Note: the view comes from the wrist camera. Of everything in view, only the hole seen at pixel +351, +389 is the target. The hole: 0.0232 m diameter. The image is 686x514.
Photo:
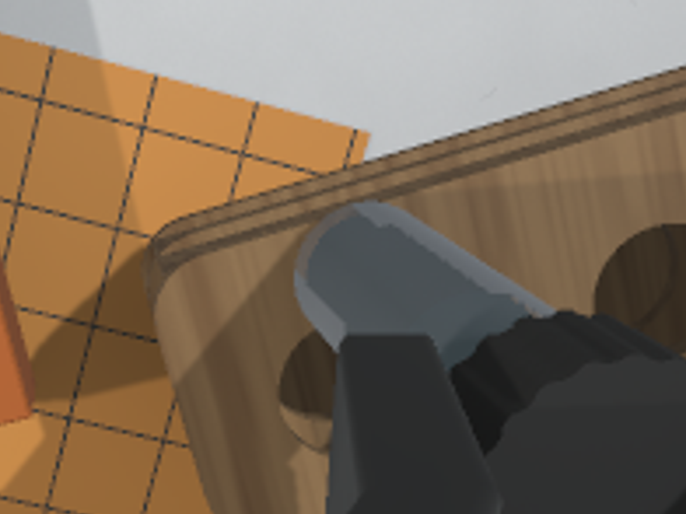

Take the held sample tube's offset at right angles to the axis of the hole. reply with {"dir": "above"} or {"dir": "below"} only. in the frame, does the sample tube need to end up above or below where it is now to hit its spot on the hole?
{"dir": "below"}
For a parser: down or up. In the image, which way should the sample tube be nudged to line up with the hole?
down
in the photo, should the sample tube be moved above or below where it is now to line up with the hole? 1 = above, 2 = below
2
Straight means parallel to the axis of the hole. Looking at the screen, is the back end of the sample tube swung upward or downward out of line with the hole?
downward
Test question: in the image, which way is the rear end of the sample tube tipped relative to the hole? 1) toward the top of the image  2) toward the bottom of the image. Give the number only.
2
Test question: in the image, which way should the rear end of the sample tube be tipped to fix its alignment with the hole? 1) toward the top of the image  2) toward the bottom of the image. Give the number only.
1
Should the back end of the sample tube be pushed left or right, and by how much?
Left, 4°
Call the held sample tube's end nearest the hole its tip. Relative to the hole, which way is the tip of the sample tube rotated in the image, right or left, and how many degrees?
Left, 4 degrees
